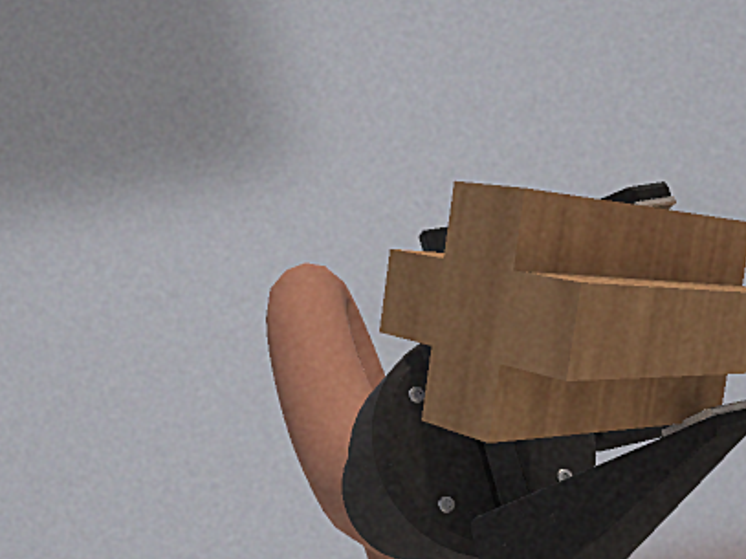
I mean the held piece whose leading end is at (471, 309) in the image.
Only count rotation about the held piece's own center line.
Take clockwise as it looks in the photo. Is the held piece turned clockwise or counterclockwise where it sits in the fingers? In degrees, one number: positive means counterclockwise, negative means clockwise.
-31
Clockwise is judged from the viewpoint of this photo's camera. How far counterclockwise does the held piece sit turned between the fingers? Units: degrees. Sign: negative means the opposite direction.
-31
